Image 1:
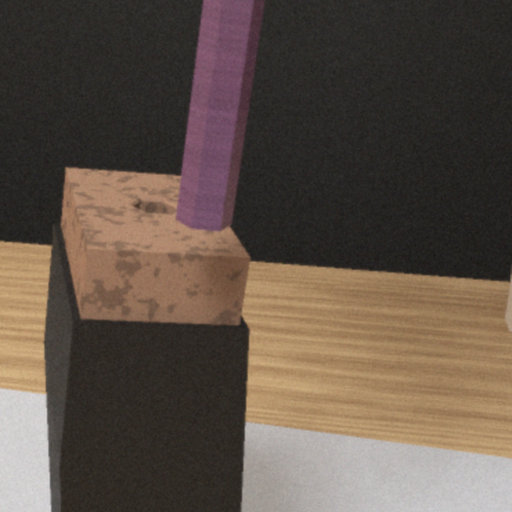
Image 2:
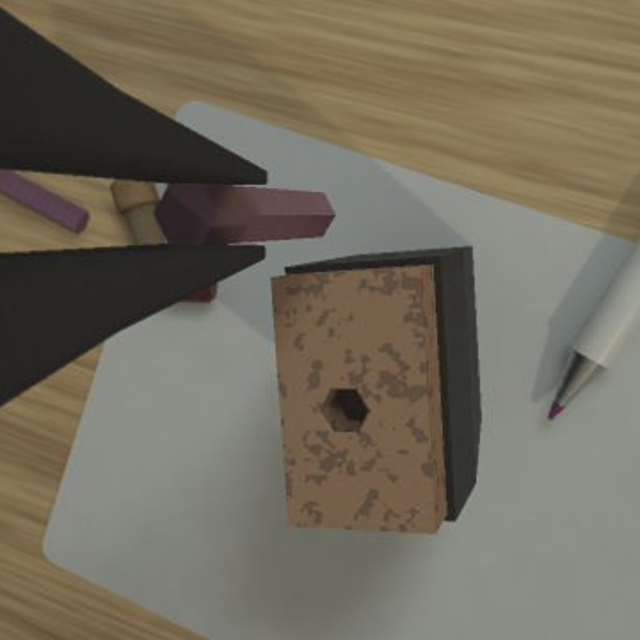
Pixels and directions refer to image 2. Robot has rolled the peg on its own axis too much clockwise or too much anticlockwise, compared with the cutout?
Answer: clockwise
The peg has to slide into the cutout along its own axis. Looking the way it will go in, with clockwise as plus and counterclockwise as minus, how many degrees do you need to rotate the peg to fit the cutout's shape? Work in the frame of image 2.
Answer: -6.0°
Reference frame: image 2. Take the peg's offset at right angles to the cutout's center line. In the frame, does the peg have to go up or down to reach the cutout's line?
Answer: It has to go down in the frame.
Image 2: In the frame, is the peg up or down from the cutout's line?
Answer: It's up from the line in the frame.
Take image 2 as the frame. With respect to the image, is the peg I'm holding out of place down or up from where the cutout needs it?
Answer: up
